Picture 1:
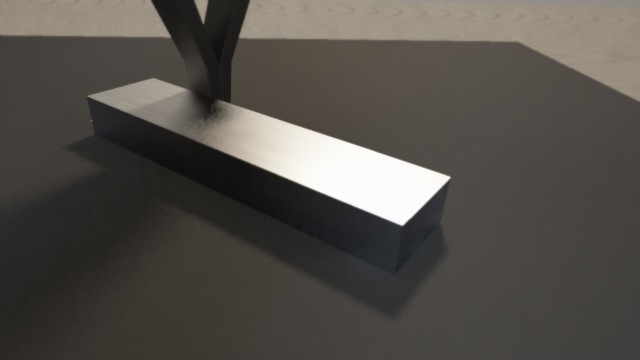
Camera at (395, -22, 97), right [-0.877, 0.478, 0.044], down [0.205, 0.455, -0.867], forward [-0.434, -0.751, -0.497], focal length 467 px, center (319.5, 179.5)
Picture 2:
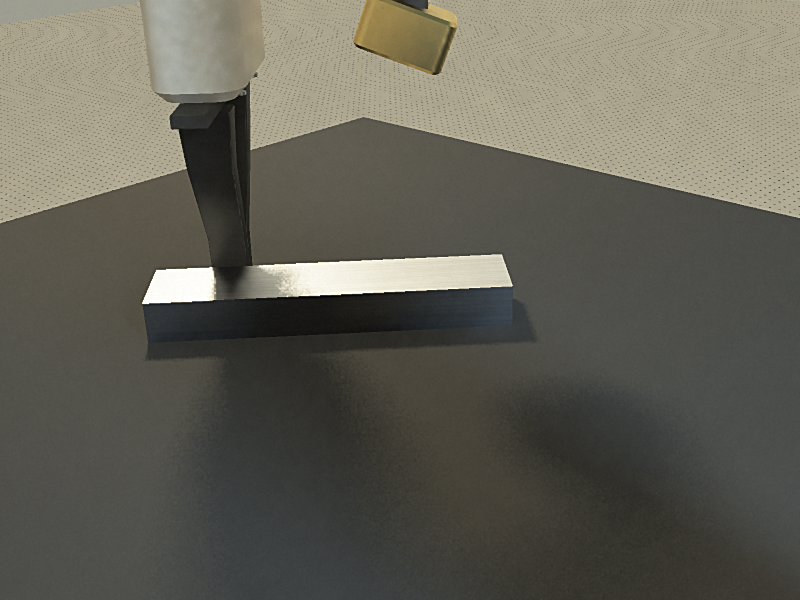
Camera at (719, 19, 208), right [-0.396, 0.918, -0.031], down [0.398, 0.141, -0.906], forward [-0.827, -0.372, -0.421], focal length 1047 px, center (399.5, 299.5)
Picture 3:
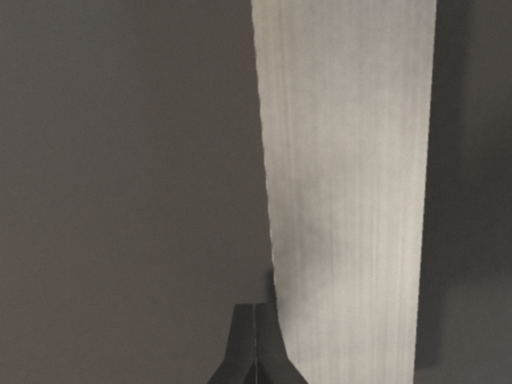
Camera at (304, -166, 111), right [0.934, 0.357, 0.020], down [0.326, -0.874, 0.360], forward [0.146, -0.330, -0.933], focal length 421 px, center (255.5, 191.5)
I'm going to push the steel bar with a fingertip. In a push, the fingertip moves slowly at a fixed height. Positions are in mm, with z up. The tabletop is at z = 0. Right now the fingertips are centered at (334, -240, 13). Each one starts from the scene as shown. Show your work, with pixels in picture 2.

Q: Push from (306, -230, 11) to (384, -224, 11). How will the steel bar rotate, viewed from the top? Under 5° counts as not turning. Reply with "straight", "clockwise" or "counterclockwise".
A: Center of mass: (330, 297)
Path: (281, 258) to (204, 326)
Looking along the push, its line passes 40 mm right of the center of mass.
Pushing on the right turns it counterclockwise.
Answer: counterclockwise

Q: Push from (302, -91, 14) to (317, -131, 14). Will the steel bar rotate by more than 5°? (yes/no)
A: Center of mass: (330, 297)
Path: (558, 287) to (461, 287)
Looking along the push, its line passes 1 mm left of the center of mass.
That leaves almost no lever to turn it.
Answer: no

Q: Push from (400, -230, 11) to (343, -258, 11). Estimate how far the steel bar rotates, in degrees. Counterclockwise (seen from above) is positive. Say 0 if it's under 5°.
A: Center of mass: (330, 297)
Path: (170, 339) to (191, 278)
Looking along the push, its line passes 66 mm left of the center of mass.
Pushing on the left turns it clockwise.
Answer: -27
